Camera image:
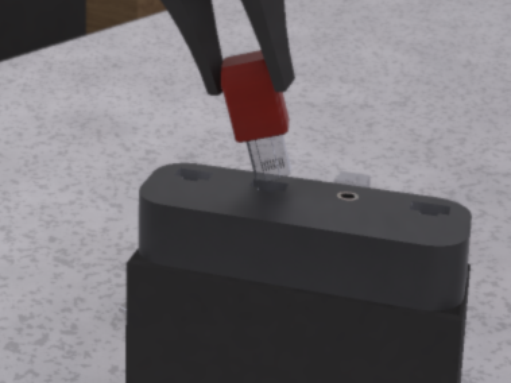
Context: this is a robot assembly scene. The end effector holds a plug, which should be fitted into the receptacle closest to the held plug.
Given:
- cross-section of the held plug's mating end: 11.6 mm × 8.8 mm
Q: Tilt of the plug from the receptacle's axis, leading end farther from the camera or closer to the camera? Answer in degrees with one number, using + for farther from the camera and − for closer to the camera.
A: -1
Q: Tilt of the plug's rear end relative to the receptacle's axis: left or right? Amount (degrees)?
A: 15 deg left
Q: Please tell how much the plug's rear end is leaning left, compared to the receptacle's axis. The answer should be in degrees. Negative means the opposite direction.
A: 15
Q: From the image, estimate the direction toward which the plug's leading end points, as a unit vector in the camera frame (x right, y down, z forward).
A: [0.25, 0.95, 0.17]
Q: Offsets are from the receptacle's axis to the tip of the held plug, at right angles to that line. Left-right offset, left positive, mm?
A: -1 mm
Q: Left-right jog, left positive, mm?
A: 1 mm
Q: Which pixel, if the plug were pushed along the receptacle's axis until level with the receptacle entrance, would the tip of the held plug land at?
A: (273, 183)
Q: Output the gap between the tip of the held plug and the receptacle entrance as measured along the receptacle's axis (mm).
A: 3
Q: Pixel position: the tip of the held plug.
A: (273, 174)
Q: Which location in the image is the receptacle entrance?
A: (269, 184)
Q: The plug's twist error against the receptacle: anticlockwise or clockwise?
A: The twist error is anticlockwise.
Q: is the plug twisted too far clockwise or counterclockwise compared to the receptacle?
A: counterclockwise
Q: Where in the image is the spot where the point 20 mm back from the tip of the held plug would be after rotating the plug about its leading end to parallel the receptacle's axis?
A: (275, 116)
